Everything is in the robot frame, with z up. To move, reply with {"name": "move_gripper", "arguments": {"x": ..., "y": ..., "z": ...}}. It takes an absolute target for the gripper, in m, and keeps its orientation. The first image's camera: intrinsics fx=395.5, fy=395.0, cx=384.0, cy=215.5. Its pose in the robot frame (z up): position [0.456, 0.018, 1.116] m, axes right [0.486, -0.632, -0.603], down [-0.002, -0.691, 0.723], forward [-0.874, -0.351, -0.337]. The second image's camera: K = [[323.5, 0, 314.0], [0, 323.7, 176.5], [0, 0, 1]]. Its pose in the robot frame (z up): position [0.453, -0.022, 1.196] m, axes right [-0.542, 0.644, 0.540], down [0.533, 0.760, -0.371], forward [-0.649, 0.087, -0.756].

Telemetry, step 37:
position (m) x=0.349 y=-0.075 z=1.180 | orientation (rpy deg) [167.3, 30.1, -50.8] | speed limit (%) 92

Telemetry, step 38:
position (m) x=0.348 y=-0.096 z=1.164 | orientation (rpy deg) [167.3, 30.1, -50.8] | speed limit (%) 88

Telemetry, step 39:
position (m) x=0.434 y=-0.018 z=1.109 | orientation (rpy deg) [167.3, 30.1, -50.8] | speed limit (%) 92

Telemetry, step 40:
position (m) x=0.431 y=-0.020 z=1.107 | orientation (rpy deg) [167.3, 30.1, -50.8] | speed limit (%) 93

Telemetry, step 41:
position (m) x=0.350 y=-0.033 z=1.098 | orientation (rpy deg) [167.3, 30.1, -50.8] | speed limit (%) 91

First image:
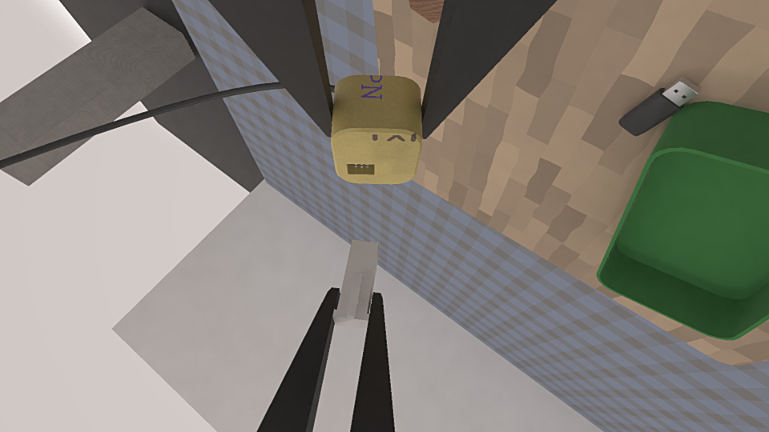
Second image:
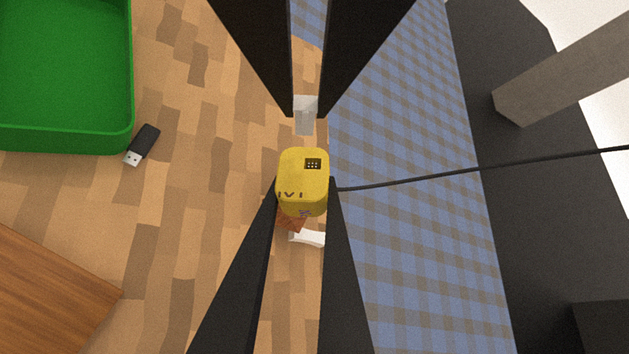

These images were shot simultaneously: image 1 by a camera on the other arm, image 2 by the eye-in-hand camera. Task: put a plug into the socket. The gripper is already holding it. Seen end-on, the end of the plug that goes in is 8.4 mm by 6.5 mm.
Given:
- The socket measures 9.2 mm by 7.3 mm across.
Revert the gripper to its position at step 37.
{"name": "move_gripper", "arguments": {"x": 0.349, "y": -0.075, "z": 1.180}}
